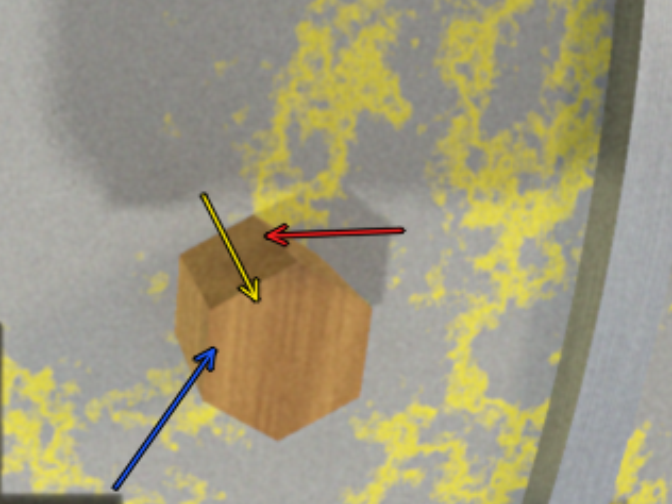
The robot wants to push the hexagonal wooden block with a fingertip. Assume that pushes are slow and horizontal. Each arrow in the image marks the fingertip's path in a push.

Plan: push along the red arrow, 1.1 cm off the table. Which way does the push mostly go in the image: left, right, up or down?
left

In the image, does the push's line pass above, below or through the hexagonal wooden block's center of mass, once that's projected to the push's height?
Above it

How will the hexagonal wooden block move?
It slides, and turns counterclockwise by about 35° (seen from above).
